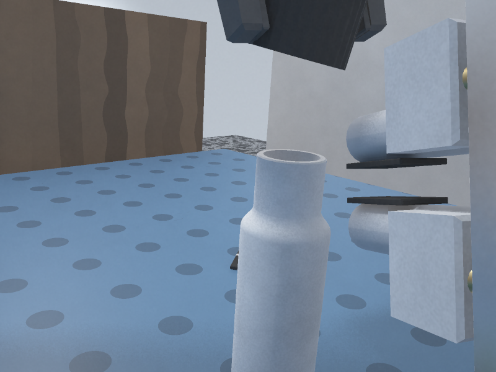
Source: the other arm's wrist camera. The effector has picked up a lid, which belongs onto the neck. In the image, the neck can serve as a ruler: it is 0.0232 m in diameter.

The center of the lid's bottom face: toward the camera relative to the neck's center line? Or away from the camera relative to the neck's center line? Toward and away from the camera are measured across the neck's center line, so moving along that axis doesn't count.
toward

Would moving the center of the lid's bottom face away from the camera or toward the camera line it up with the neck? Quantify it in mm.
away, 3.8 mm

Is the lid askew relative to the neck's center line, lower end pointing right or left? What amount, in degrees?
left, 12°
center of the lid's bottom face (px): (296, 56)
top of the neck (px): (291, 155)
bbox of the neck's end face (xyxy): [258, 149, 325, 162]
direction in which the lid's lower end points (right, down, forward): [-0.26, 0.92, 0.28]
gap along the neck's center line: 31.4 mm
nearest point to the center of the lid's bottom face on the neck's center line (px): (300, 57)
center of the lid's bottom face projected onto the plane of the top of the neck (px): (288, 157)
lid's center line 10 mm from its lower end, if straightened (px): (299, 22)
